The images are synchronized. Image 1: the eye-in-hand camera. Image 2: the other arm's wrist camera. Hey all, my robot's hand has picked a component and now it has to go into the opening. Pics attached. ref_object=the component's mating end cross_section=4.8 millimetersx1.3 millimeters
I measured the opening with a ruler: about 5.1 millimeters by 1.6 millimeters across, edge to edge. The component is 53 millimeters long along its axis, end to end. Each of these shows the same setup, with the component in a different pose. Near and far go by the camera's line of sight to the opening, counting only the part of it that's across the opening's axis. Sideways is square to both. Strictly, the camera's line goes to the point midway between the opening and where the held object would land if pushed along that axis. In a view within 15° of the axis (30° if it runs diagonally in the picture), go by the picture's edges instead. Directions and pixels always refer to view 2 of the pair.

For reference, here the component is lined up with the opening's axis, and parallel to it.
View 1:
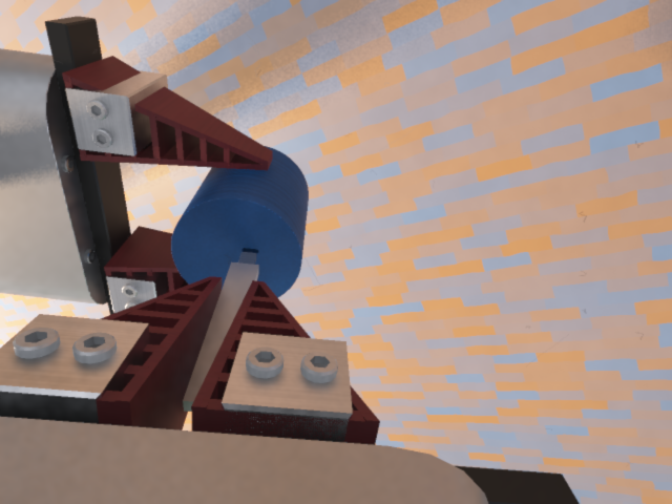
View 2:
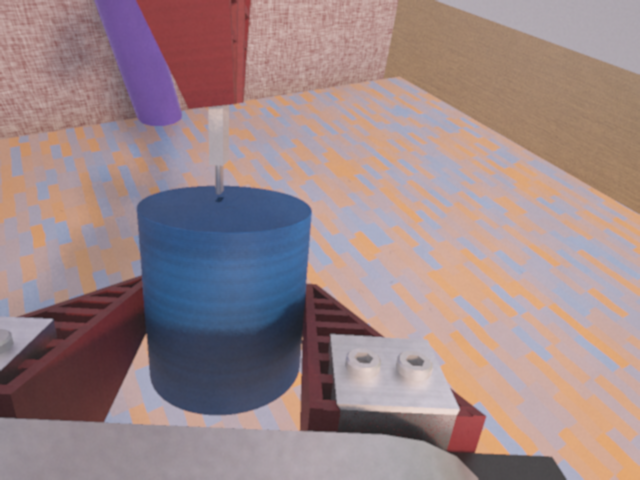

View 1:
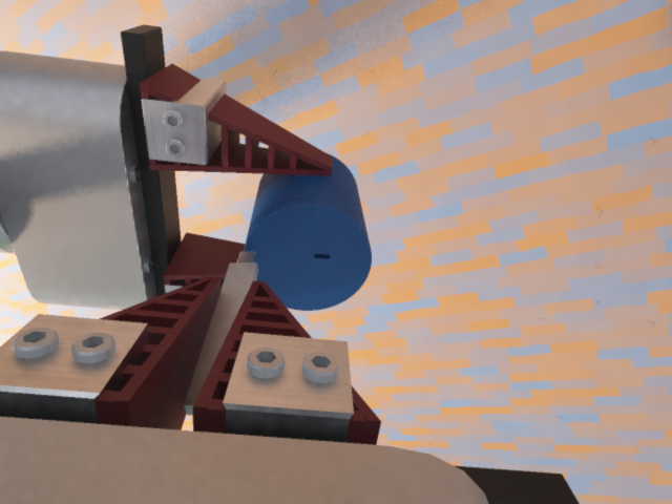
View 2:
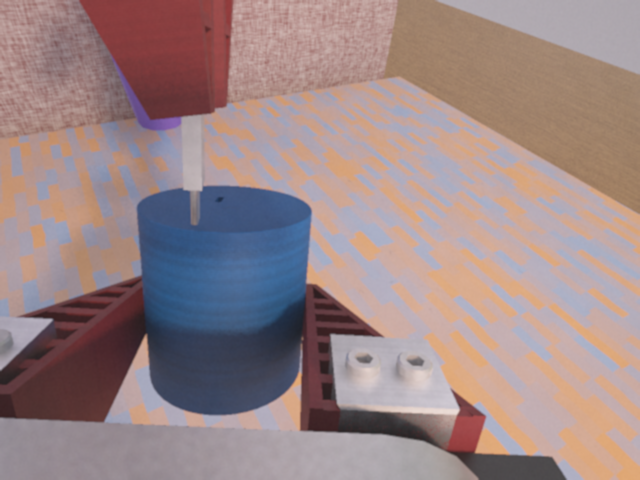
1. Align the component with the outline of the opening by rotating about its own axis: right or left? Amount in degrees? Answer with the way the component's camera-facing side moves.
left, 9 deg
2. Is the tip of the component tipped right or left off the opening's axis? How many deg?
0 deg
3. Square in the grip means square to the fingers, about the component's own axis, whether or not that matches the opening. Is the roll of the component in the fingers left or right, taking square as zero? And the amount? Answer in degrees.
right, 9 deg
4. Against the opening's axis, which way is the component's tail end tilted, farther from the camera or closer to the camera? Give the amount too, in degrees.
closer, 2 deg
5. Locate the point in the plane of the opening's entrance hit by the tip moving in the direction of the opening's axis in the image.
(195, 228)

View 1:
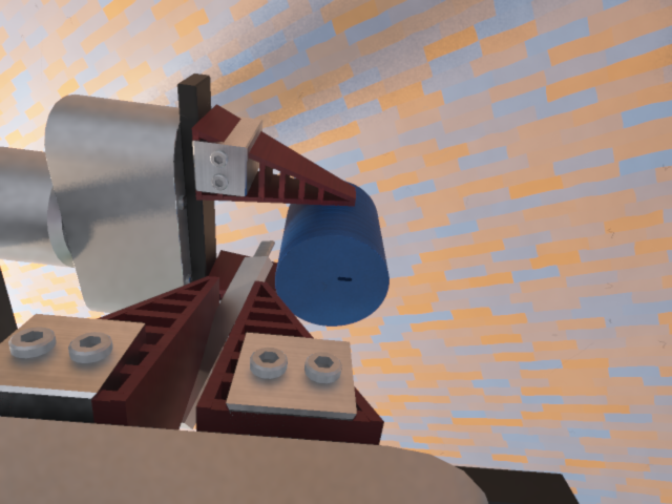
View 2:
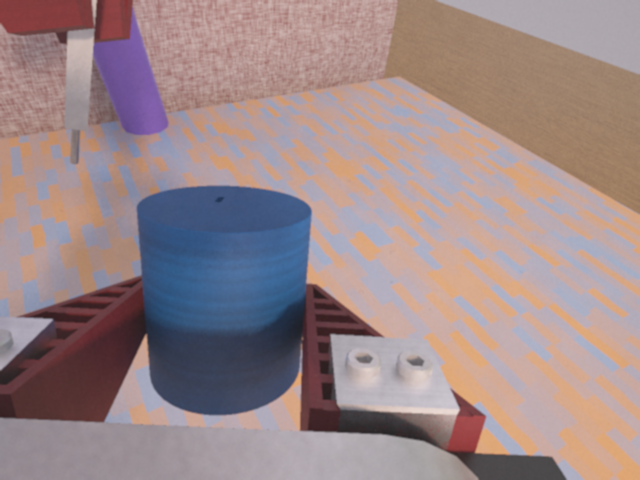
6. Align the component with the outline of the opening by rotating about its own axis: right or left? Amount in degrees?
left, 25 deg
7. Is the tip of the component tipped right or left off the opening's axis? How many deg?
left, 11 deg
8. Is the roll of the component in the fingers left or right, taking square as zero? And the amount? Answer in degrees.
right, 27 deg
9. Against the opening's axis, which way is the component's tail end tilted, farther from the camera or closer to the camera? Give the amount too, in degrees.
closer, 19 deg
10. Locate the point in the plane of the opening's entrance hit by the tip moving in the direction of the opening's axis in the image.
(83, 226)

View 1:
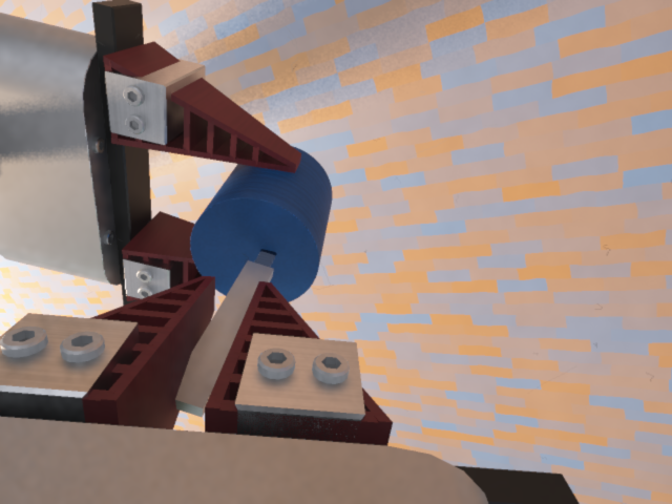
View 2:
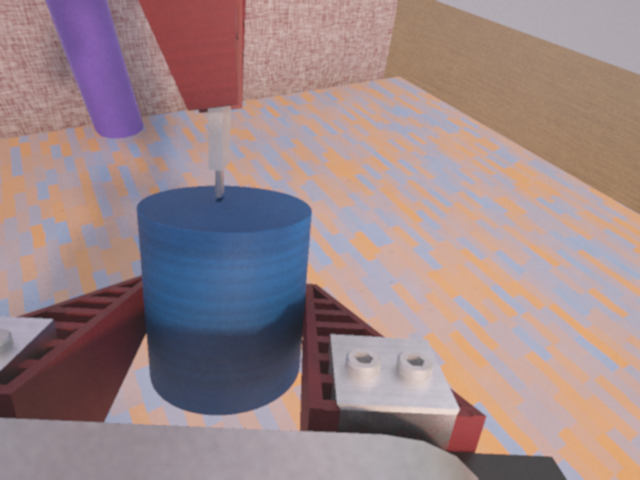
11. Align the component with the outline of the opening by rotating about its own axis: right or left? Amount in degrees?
right, 3 deg
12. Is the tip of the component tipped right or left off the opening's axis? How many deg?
0 deg
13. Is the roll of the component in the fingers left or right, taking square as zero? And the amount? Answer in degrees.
left, 7 deg
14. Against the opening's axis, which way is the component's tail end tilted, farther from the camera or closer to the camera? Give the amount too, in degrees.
closer, 5 deg
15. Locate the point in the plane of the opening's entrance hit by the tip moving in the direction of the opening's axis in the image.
(219, 199)

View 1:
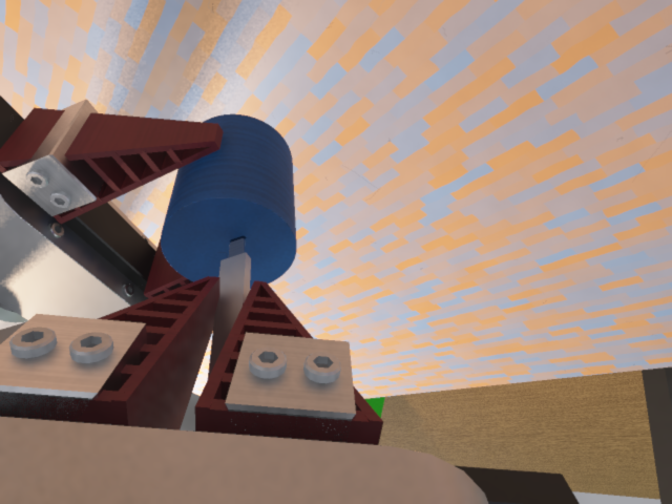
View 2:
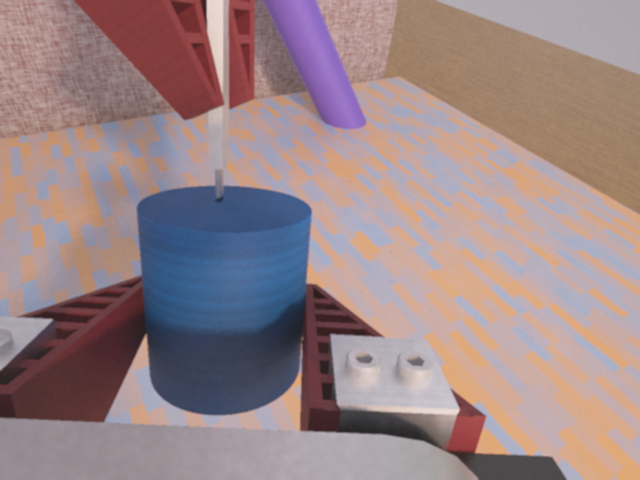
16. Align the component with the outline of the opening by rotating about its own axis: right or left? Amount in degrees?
0 deg
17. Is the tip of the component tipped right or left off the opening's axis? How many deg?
0 deg
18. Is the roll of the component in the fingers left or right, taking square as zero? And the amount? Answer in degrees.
right, 26 deg
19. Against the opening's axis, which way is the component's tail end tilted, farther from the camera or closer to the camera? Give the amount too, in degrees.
0 deg
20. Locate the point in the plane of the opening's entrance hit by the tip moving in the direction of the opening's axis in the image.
(219, 199)
